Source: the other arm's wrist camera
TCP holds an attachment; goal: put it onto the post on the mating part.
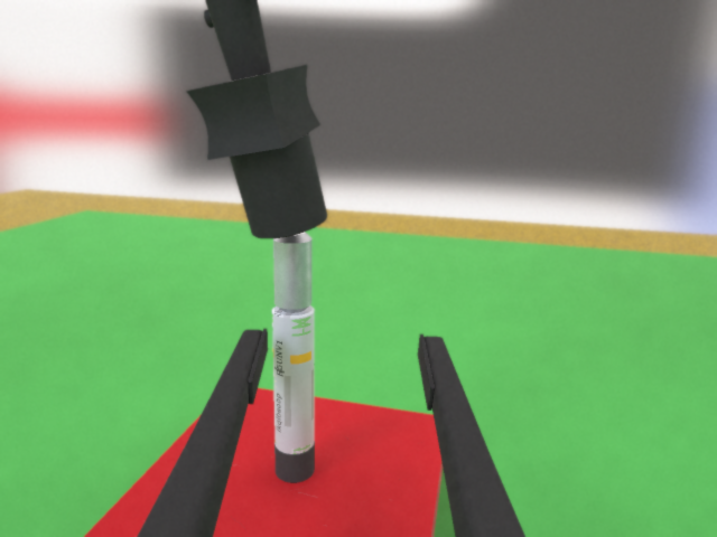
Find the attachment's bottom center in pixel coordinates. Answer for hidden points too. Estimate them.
(290, 224)

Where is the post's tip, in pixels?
(292, 232)

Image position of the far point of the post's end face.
(292, 229)

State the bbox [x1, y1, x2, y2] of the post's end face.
[279, 229, 305, 235]

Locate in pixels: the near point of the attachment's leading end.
(290, 236)

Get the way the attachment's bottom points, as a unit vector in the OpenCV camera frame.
[0.19, 0.90, 0.38]

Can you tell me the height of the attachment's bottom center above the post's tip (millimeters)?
4.3 mm

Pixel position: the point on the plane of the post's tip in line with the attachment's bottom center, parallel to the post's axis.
(290, 240)

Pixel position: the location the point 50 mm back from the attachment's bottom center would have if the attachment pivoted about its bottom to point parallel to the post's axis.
(287, 17)

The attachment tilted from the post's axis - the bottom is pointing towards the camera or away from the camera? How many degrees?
Away, 4°

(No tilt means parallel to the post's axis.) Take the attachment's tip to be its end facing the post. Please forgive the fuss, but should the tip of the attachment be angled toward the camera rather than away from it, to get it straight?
Yes

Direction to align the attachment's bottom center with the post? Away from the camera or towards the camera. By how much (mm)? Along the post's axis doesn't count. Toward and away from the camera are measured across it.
Away, 9.7 mm

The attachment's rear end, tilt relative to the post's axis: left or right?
Left
